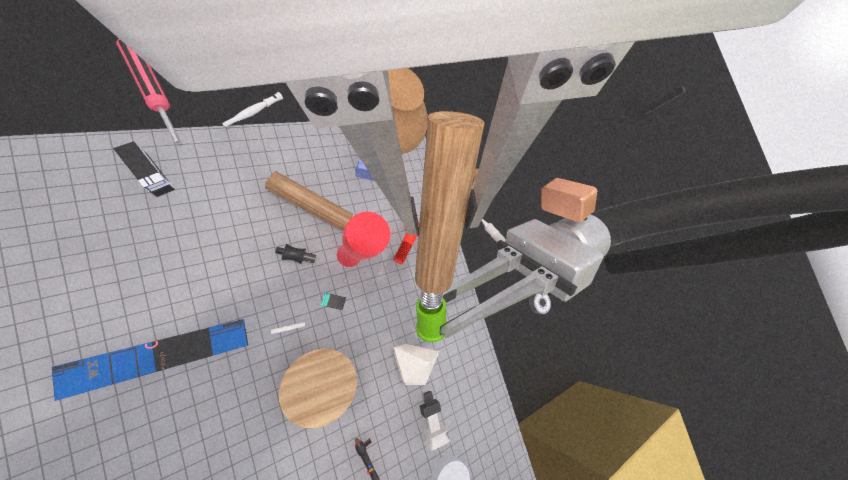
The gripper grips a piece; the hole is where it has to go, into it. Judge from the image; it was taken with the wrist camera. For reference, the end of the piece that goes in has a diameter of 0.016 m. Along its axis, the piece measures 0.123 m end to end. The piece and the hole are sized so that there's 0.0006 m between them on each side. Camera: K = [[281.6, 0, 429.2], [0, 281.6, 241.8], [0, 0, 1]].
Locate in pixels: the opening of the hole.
(430, 304)
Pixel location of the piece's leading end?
(430, 301)
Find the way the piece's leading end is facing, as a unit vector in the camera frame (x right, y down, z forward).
[-0.09, 0.77, 0.63]
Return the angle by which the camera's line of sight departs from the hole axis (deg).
40.6
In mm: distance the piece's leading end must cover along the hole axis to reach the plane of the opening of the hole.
2.1 mm
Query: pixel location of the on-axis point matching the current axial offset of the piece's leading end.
(430, 302)
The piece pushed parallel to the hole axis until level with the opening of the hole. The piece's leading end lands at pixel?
(430, 303)
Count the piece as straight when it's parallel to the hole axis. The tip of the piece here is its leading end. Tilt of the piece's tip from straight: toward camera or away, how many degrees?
Away, 2.4°
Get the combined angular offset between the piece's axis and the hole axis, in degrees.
7.5
